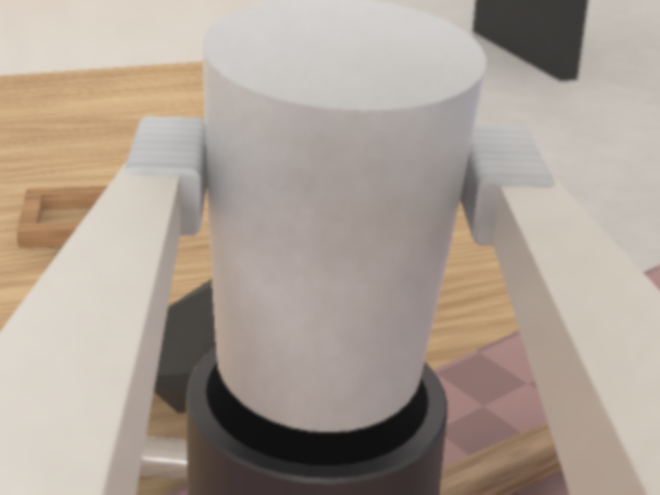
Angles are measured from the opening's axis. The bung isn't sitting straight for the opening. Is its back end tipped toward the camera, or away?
Toward
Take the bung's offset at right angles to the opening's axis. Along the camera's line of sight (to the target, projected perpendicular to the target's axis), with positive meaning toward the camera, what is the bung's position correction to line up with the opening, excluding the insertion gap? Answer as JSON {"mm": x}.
{"mm": -1.2}
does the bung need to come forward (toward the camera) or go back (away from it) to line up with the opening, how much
back, 1.2 mm
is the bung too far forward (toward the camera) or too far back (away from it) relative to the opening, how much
too far forward, 1.2 mm
